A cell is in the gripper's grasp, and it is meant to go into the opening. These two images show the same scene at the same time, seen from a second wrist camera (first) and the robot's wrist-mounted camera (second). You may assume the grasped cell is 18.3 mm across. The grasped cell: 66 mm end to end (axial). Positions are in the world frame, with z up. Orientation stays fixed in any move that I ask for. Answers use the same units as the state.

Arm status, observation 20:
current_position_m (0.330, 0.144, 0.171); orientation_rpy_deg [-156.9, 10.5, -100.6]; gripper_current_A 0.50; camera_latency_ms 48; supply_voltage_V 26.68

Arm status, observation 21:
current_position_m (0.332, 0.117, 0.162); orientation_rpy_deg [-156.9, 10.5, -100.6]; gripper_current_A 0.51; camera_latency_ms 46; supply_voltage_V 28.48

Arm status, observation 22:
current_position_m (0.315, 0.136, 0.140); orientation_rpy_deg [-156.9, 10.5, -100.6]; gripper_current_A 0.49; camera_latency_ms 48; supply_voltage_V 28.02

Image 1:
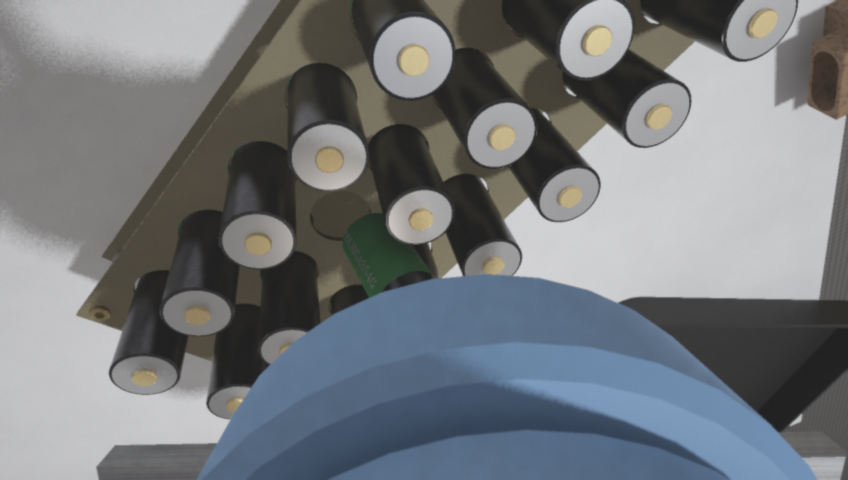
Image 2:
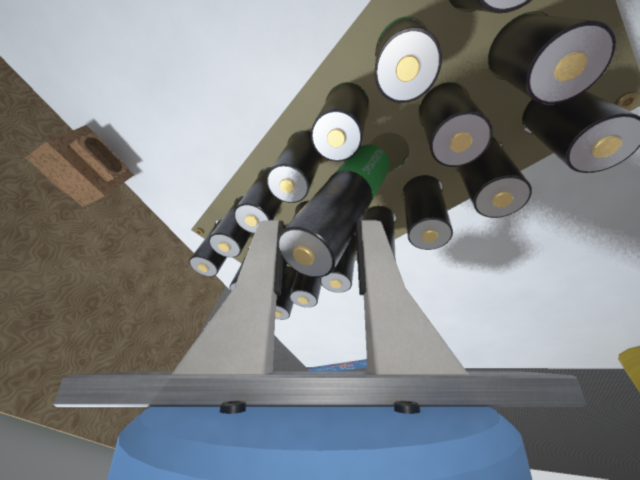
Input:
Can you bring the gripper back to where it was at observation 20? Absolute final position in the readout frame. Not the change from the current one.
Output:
(0.330, 0.144, 0.171)

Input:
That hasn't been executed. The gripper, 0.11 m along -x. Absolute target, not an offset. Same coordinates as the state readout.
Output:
(0.205, 0.136, 0.140)
